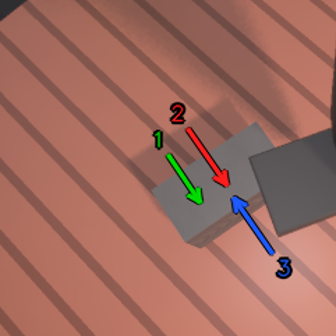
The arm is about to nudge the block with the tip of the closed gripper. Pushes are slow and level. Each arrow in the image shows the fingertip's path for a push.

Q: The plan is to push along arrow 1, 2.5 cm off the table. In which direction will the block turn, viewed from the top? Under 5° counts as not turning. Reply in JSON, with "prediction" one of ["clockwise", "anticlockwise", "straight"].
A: {"prediction": "anticlockwise"}
